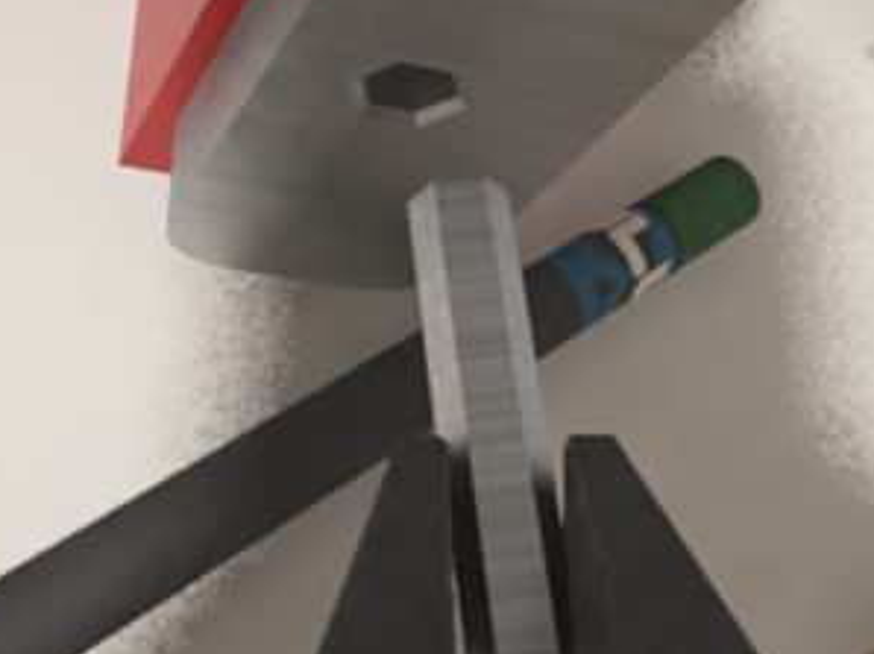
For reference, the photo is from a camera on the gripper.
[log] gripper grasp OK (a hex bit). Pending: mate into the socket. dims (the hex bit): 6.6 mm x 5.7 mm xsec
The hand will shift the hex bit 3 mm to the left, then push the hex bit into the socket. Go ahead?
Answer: No. Tilt the hex bit's tail end 7° to the left and 2° toward the viewer, pivoting on its tip. Twist it 23° clockwise, as seen from its tail end. Then make that move, and push it straight in.
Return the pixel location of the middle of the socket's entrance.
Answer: (409, 95)
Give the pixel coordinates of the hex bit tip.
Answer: (457, 191)
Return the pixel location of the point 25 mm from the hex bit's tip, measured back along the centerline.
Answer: (515, 593)
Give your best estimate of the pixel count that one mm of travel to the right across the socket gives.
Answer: 14.8
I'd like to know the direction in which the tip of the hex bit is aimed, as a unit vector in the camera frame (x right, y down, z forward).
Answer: [-0.14, -0.84, 0.52]
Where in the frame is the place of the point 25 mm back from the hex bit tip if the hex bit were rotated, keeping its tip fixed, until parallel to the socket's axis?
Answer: (465, 593)
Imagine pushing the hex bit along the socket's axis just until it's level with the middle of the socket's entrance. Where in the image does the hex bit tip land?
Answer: (455, 97)
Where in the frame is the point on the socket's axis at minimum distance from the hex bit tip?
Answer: (409, 190)
